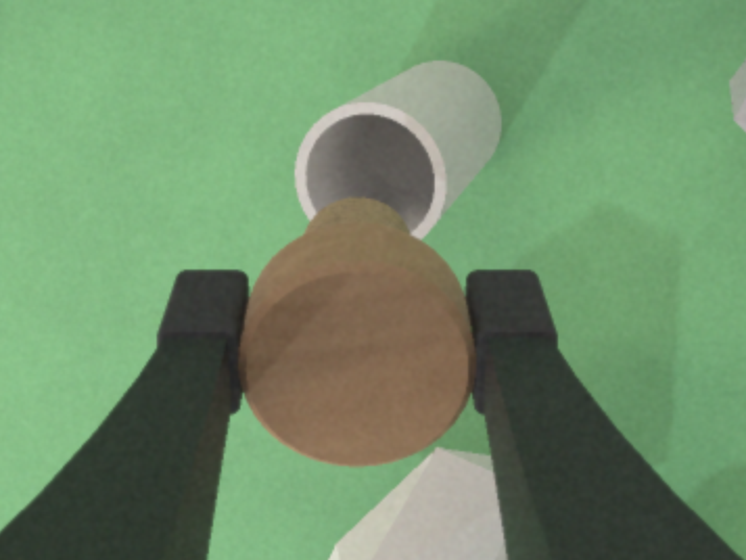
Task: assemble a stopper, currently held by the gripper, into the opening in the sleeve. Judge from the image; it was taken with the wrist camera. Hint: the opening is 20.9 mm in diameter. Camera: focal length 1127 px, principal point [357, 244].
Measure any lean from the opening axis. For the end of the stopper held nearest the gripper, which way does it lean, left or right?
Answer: right

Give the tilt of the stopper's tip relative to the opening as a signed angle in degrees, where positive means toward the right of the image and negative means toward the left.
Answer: -16°

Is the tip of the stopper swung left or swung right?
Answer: It's swung left.

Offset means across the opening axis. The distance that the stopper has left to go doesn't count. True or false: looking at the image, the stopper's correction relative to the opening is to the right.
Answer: False

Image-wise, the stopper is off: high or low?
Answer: Low

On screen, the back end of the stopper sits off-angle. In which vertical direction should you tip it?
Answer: Up

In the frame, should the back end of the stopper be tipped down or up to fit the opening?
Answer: up

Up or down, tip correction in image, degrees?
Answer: Down 8°
